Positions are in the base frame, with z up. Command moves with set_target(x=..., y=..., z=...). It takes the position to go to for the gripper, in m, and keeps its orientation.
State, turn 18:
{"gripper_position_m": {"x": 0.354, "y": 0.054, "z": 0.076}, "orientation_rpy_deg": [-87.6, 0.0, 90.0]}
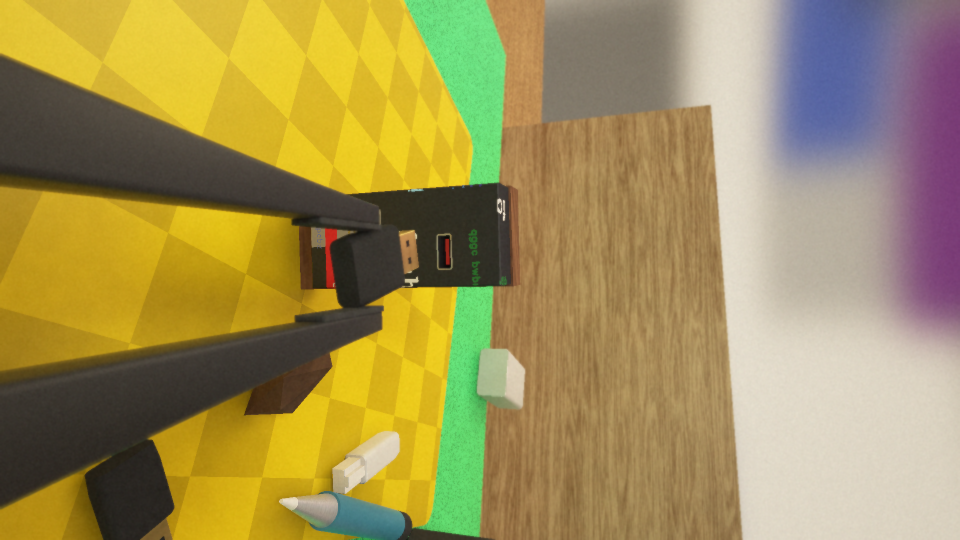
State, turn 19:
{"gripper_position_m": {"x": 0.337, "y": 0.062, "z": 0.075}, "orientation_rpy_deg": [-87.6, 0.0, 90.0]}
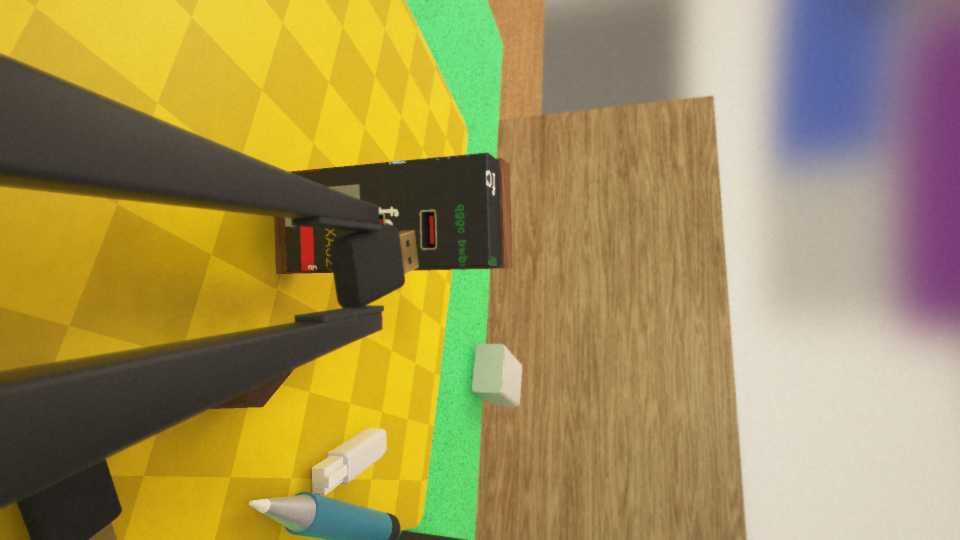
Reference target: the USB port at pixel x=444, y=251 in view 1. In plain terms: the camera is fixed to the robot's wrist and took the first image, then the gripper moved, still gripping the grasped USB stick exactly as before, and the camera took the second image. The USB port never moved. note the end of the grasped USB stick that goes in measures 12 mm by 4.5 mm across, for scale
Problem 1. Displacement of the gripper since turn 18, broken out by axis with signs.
{"x": -0.017, "y": 0.008, "z": -0.001}
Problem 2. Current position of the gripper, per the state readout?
{"x": 0.337, "y": 0.062, "z": 0.075}
